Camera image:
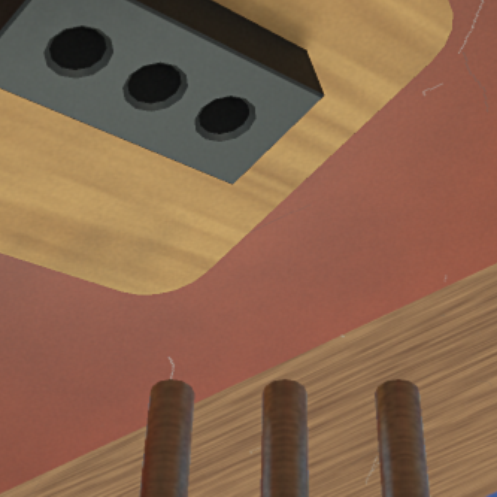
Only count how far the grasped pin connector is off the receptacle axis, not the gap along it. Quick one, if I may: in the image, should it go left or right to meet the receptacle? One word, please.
left
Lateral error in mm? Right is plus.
4.8 mm
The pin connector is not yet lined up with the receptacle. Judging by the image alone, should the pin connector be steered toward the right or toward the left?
Toward the left
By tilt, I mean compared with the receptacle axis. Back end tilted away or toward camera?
toward
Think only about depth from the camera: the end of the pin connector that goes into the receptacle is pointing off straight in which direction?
Away from the camera
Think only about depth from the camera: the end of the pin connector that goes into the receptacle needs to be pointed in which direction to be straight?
Toward the camera
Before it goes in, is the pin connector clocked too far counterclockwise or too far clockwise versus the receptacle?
counterclockwise
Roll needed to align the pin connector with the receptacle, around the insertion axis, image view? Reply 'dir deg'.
cw 41.5
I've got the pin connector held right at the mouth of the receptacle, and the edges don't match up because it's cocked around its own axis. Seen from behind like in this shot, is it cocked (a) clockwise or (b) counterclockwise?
b
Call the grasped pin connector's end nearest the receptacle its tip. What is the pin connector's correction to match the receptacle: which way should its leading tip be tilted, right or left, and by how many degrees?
Left, 13.4 degrees
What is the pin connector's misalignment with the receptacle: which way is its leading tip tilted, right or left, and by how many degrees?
Right, 13.4 degrees
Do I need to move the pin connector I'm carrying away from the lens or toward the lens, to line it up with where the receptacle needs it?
I need to move it toward the lens.
